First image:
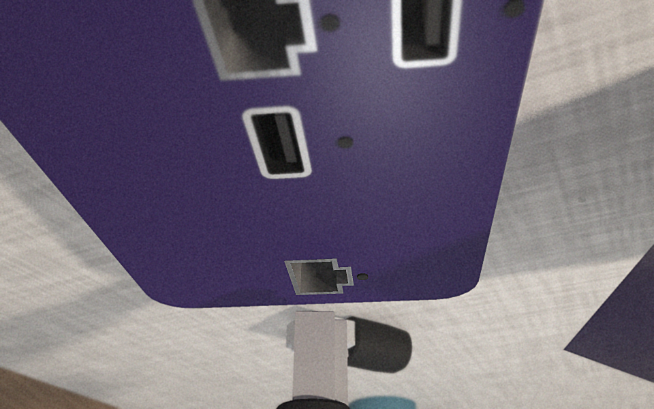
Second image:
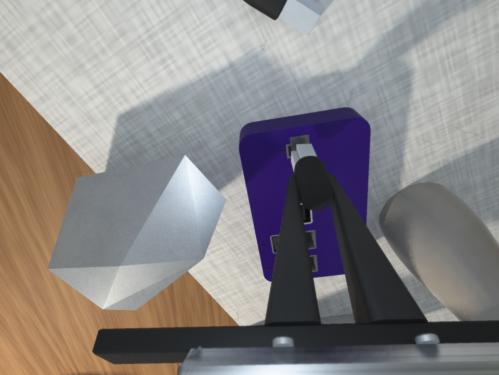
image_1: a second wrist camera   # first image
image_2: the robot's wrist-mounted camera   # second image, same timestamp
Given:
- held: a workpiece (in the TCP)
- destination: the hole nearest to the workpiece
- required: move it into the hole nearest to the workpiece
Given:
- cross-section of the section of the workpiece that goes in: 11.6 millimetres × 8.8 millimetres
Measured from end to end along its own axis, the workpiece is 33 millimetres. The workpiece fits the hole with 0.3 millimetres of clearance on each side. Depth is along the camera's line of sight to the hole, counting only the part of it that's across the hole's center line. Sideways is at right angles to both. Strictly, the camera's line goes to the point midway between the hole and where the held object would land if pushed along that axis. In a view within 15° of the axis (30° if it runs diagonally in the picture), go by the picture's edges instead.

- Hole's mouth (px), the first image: [315, 277]
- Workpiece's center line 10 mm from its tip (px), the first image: [313, 380]
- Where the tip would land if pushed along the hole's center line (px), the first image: [315, 279]
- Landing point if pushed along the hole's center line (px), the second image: [300, 148]
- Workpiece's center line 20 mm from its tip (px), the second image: [310, 177]
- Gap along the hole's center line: 8.6 mm
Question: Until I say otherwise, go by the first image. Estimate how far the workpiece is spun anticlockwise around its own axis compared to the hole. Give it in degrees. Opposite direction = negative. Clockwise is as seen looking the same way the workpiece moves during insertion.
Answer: -7
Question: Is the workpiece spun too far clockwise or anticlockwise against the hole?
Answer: clockwise
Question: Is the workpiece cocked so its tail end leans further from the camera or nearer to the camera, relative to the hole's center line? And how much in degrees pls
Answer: 1° nearer
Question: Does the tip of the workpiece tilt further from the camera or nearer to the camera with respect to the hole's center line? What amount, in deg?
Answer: 1° further
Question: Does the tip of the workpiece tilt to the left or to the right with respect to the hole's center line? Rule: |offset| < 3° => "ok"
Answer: ok
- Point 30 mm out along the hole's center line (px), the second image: [311, 179]
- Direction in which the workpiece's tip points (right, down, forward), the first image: [0.00, -0.83, 0.56]
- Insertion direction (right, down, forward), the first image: [0.01, -0.84, 0.54]
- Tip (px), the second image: [303, 155]
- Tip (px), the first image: [314, 324]
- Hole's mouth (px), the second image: [300, 149]
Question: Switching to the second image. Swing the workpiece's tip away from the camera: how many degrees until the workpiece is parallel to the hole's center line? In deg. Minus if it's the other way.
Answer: 1
